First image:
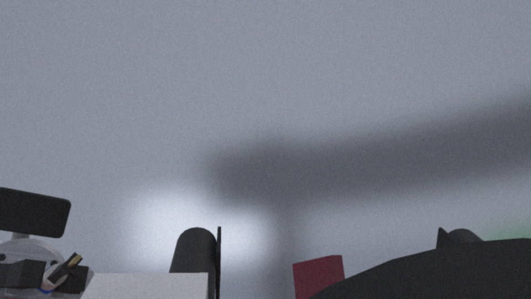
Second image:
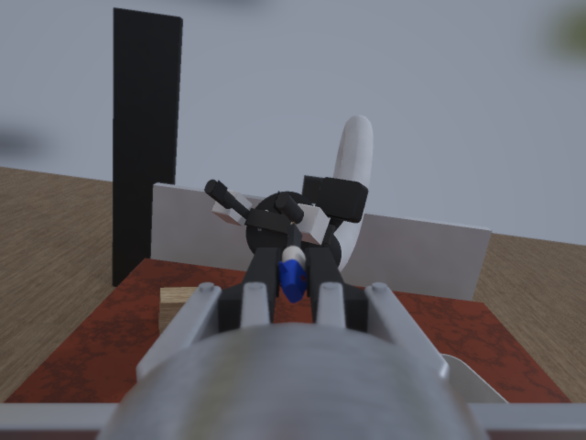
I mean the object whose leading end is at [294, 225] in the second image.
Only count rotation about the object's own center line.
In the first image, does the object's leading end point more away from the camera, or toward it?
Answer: toward
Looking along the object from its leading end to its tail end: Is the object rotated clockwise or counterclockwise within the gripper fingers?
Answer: clockwise
